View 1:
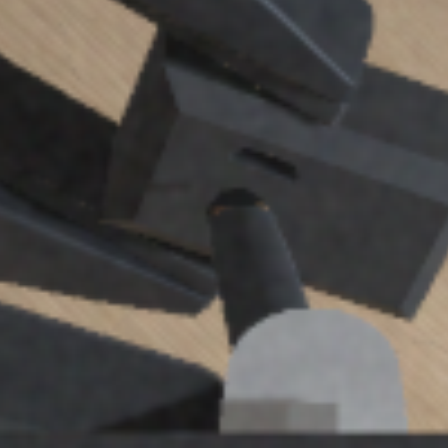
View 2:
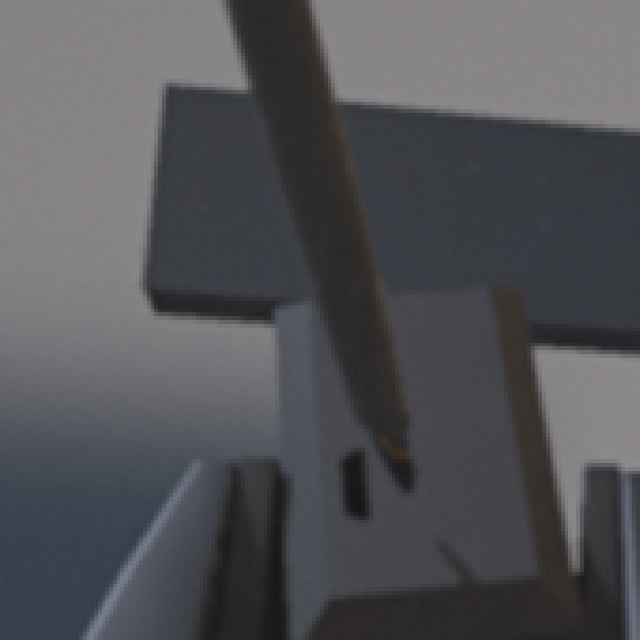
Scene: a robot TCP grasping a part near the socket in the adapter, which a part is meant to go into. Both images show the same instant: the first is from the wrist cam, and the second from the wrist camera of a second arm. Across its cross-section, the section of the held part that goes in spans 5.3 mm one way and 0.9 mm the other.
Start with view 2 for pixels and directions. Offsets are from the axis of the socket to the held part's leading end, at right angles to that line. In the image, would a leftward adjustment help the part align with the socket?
Yes

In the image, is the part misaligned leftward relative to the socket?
No

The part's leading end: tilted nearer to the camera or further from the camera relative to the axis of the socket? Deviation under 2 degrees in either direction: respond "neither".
nearer

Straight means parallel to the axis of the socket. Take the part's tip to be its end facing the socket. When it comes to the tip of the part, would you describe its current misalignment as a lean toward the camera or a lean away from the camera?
Toward

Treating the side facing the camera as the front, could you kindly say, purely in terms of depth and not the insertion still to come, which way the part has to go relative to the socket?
Toward the back

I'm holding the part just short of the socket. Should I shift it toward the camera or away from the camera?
I should shift it away from the camera.

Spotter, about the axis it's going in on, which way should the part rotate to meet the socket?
Clockwise

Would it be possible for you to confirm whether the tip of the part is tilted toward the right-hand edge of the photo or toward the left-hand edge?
It is tilted toward the right-hand edge.

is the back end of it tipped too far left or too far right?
left

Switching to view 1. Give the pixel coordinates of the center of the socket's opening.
(265, 163)

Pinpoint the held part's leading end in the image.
(233, 191)

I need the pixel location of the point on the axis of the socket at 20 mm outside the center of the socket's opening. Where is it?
(262, 297)

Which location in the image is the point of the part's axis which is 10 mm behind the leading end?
(249, 247)

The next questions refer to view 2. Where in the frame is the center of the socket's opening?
(355, 484)

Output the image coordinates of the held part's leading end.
(399, 482)

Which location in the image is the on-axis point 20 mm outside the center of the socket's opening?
(320, 216)

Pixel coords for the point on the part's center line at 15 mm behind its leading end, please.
(341, 270)

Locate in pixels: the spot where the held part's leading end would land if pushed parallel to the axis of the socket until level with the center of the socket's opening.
(401, 503)

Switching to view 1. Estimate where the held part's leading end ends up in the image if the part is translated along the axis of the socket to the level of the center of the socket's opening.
(234, 180)

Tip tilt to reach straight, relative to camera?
5° toward the camera.

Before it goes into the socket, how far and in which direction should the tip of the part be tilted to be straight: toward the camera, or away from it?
5° toward the camera
